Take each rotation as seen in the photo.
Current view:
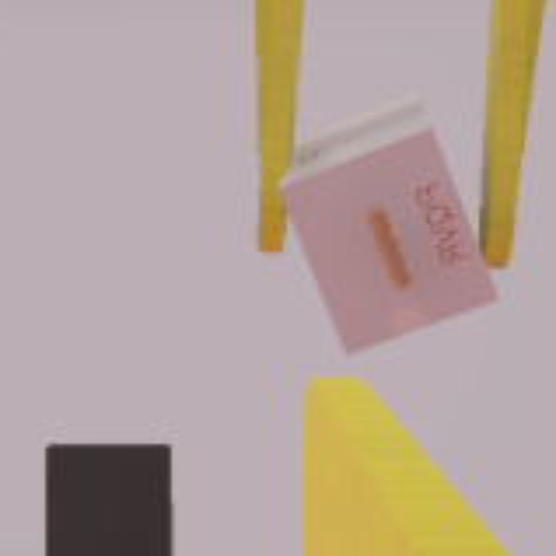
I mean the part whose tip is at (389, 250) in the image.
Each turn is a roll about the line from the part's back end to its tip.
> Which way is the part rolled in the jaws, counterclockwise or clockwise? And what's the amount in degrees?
25° counterclockwise
